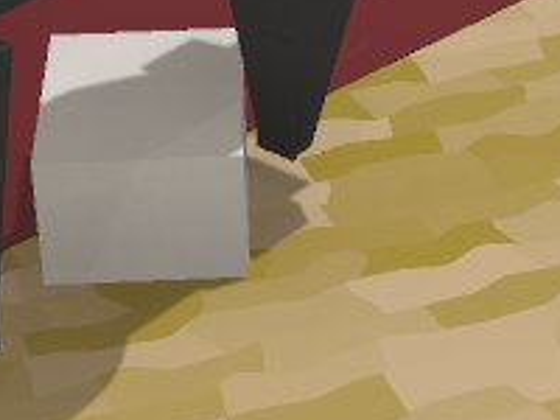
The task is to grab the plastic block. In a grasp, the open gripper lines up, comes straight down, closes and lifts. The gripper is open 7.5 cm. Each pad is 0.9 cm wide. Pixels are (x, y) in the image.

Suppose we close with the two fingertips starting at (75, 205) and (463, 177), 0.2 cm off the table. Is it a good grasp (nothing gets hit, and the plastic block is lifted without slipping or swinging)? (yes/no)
no
